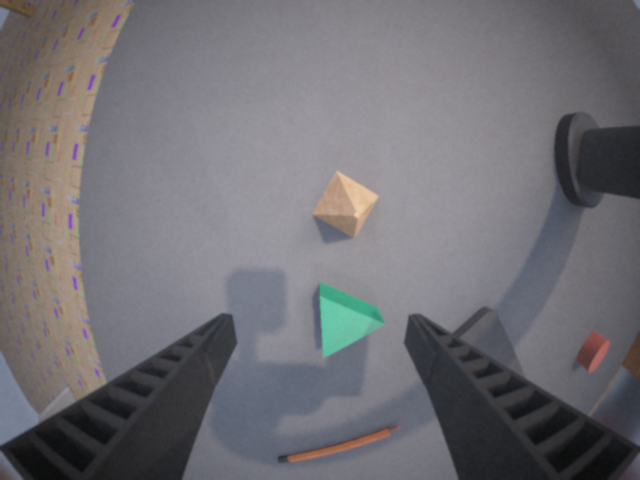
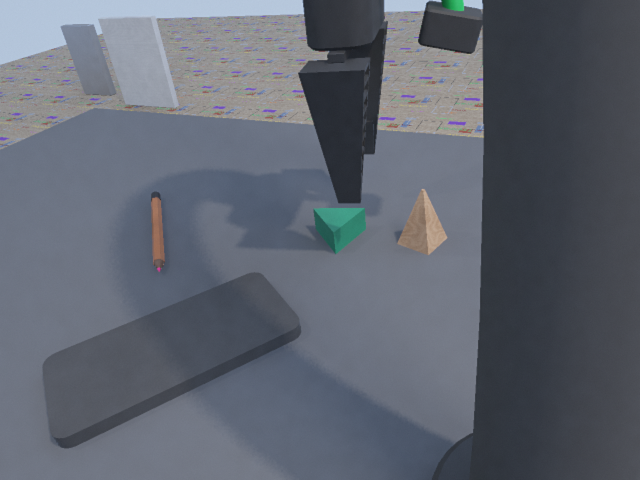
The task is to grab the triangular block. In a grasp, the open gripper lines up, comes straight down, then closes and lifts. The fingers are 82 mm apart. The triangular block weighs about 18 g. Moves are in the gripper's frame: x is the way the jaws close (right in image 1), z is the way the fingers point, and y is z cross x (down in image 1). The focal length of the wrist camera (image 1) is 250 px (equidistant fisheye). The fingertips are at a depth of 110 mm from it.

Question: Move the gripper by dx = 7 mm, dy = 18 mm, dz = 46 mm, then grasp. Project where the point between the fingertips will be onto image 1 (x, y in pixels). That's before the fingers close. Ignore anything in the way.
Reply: (330, 316)

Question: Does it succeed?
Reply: Yes.
